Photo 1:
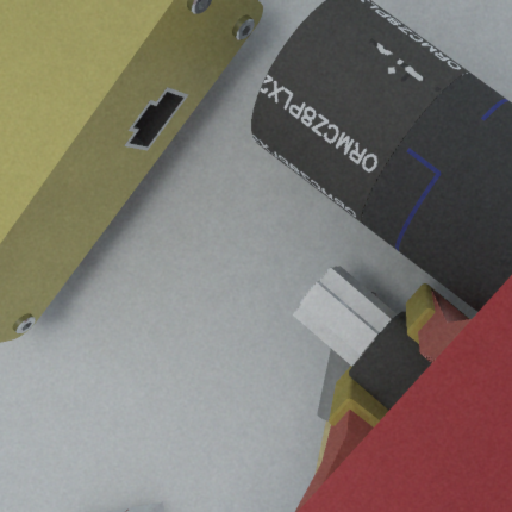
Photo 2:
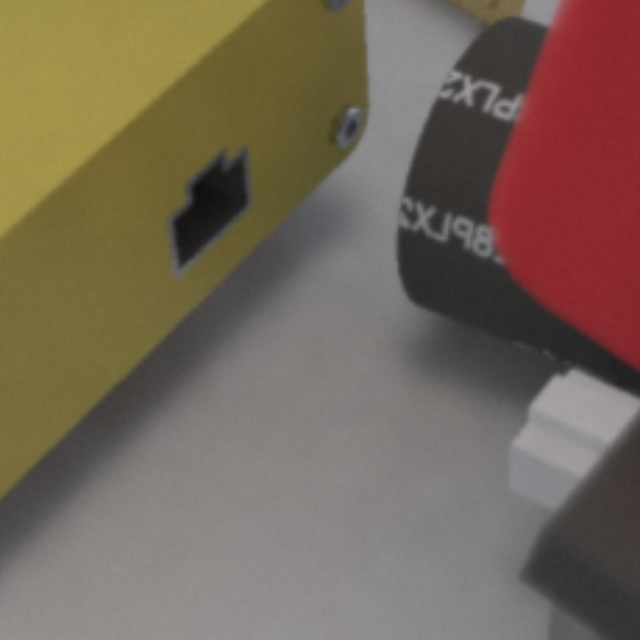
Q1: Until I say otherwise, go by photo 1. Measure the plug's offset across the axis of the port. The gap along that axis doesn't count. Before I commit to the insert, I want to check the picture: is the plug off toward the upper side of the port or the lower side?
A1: It's off toward the lower side in the picture.
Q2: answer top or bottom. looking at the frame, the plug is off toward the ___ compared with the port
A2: bottom
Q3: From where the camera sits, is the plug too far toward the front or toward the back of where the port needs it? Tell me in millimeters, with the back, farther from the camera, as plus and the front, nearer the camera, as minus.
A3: +4.5 mm
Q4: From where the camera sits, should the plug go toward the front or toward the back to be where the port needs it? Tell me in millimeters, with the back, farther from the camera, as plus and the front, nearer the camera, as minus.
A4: -4.5 mm
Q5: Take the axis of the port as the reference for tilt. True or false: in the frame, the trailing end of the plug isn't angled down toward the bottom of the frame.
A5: True
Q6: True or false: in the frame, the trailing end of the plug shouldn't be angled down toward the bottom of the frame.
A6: False
